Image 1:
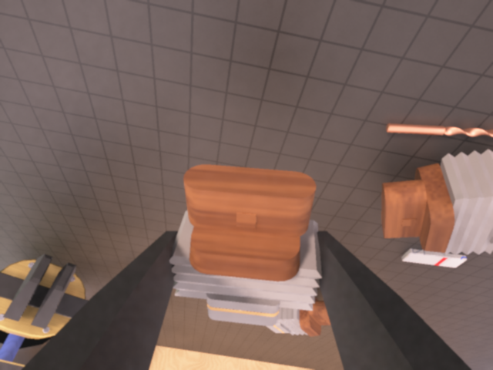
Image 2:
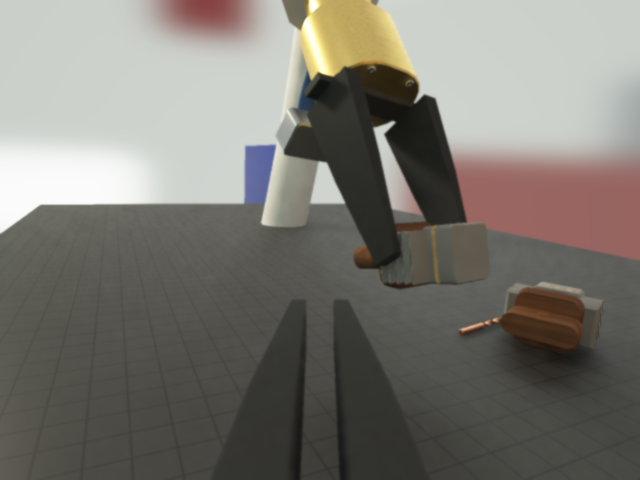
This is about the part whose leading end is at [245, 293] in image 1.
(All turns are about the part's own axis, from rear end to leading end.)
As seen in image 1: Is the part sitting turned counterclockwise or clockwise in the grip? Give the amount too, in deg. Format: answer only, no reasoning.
clockwise, 6°
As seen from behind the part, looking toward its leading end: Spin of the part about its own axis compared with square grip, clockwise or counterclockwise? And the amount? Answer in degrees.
clockwise, 6°
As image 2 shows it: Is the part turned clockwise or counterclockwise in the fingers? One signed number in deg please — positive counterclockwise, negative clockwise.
6
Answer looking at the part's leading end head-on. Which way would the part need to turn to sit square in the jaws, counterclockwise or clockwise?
clockwise
